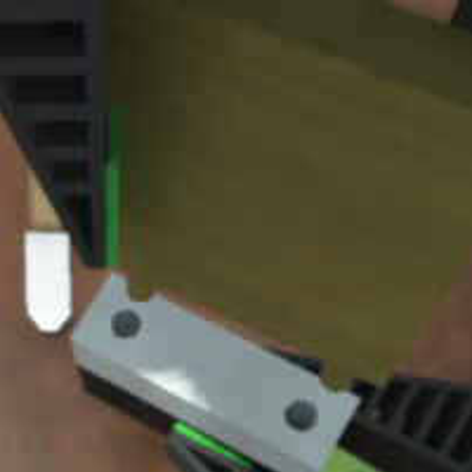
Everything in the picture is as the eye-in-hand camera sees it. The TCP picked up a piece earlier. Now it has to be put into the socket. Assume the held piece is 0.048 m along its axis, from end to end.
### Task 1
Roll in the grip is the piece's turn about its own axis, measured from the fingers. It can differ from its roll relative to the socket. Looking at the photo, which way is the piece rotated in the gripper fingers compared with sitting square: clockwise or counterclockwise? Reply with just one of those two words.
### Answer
clockwise

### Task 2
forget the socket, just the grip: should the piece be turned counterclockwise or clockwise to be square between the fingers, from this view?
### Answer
counterclockwise

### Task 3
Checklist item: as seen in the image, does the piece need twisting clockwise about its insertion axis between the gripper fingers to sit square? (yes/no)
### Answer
No

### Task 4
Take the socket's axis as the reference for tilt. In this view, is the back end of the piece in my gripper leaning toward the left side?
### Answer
No

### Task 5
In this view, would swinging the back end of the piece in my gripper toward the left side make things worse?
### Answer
No

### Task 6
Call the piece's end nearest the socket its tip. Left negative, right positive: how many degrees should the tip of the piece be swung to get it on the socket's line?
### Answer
2°

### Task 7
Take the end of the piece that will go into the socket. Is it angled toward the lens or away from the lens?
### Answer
Toward the lens

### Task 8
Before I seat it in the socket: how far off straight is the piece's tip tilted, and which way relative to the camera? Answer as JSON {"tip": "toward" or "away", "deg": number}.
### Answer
{"tip": "toward", "deg": 9}

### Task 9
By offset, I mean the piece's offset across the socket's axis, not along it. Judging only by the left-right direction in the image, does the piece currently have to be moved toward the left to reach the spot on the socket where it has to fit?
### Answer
Yes

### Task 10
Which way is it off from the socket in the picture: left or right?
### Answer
Right

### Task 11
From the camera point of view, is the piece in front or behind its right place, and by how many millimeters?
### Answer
Behind, 2.4 mm

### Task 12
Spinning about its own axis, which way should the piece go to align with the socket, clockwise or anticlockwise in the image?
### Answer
It should go clockwise.

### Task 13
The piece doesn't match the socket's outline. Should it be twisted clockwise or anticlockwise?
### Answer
clockwise
